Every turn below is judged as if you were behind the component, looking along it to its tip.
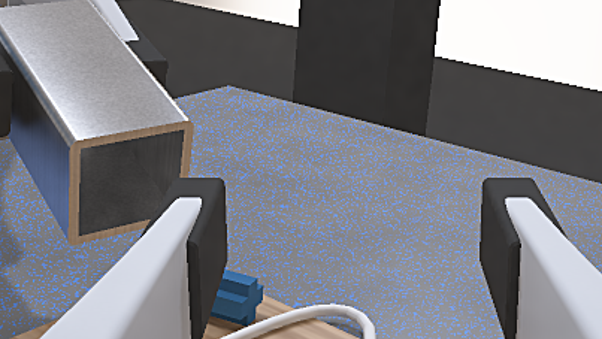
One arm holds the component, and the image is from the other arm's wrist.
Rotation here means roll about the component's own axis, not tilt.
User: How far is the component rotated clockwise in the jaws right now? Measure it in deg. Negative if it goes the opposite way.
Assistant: 4
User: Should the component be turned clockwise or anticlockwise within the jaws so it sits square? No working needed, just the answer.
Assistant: Anticlockwise
